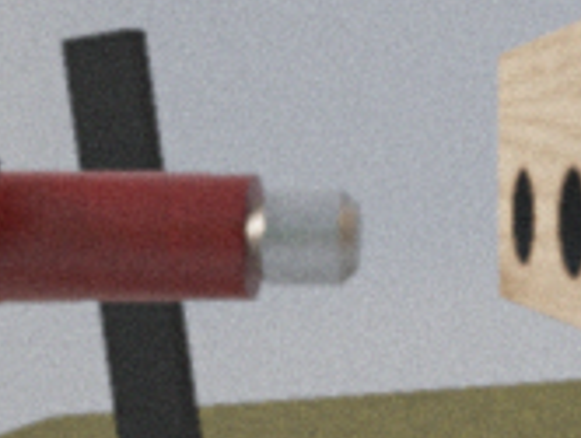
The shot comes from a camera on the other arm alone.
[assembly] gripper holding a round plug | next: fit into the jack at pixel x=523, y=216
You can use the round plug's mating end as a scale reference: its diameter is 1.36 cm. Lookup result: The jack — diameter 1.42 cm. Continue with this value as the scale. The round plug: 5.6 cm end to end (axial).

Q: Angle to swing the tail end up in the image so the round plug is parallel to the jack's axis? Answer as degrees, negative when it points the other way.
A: -1

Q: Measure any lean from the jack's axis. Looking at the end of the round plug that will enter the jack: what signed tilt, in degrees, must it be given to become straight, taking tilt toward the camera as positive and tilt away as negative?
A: -13°

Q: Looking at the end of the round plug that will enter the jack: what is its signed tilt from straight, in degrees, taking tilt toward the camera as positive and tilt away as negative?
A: 13°

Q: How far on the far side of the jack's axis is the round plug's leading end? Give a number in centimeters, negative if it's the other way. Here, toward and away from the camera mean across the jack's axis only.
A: 0.89

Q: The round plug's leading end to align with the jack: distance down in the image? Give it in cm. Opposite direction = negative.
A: -0.25

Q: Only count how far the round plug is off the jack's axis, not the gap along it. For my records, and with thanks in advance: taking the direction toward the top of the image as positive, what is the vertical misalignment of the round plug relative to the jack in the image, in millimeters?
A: -2.5 mm
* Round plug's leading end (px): (358, 237)
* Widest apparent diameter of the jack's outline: 99 px
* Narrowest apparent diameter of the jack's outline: 25 px
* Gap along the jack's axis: 2.18 cm
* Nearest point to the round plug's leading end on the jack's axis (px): (366, 219)
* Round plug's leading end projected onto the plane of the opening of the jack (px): (508, 234)
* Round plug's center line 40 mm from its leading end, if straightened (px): (39, 243)
